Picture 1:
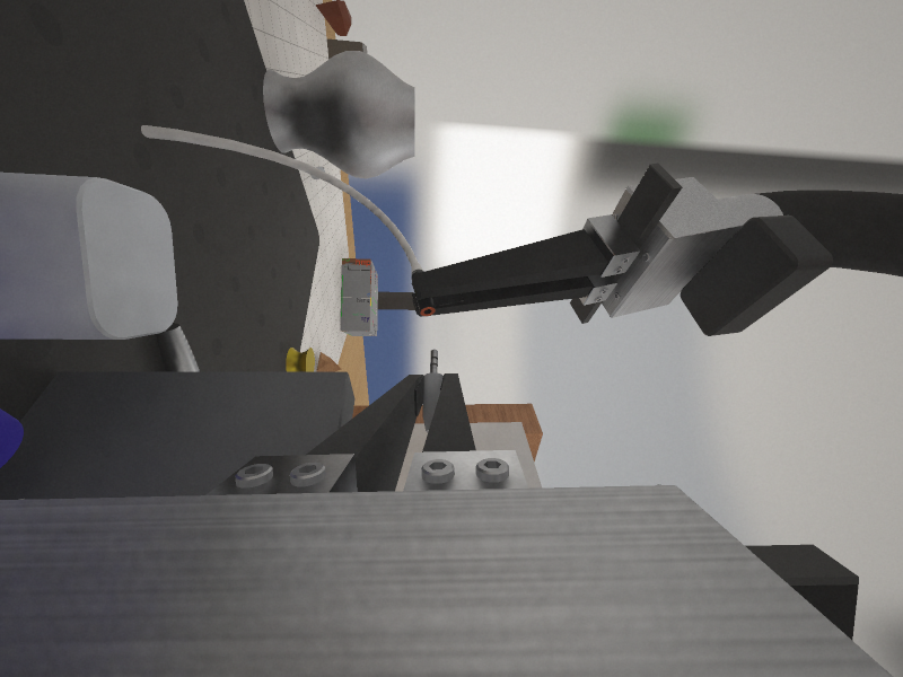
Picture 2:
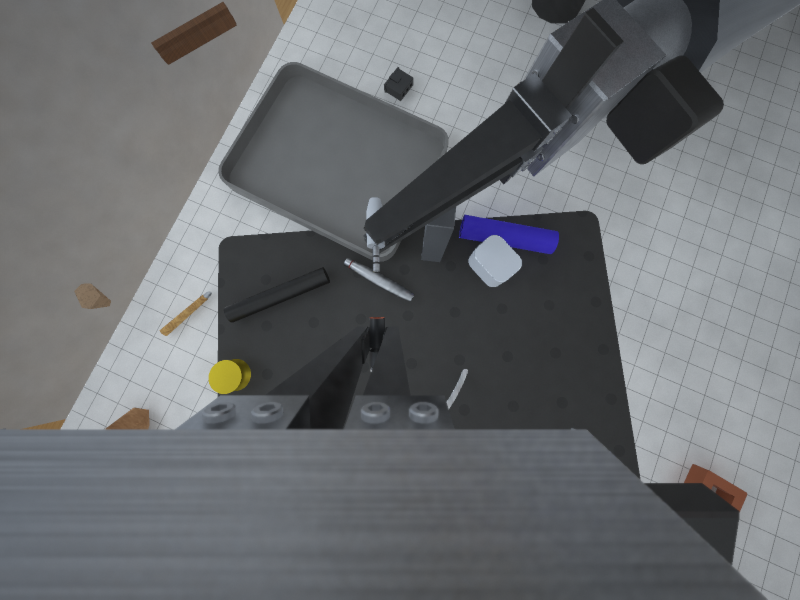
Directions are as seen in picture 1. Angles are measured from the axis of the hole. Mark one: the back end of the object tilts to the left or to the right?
left

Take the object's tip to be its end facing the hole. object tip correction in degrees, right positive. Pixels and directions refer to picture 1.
-13.4

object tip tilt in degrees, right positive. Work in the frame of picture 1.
13.4

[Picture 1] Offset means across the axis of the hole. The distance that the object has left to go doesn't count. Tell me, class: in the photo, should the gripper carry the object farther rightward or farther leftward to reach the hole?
It should carry it farther rightward.
